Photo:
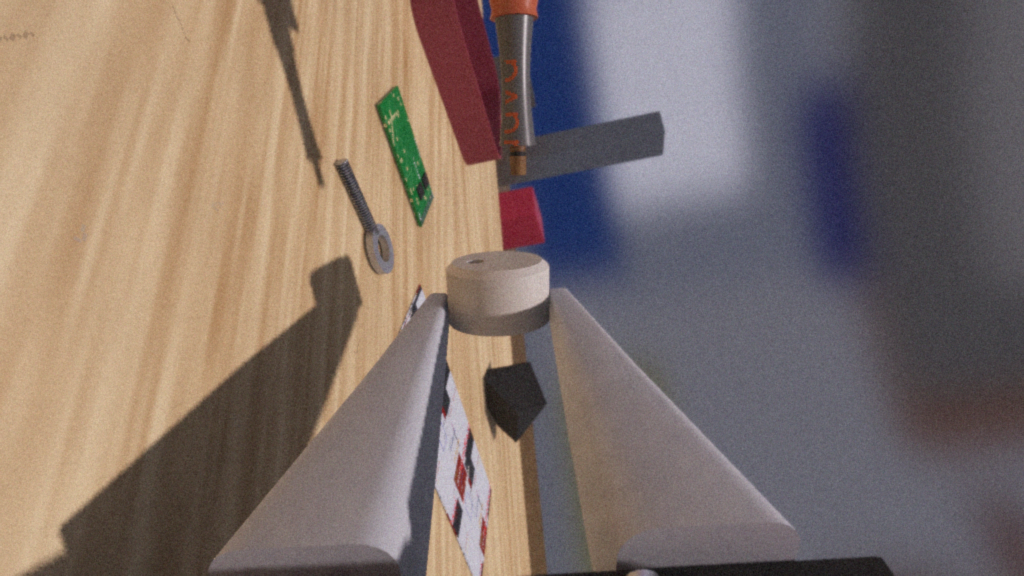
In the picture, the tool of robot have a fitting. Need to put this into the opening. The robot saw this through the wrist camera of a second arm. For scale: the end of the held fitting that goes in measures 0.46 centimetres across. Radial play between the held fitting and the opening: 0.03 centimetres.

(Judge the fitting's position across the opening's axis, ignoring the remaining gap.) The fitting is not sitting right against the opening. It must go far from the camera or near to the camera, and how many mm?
Near to the camera, by 7 mm.
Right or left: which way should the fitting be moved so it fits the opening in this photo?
left
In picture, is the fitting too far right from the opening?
Yes
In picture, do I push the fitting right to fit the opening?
No
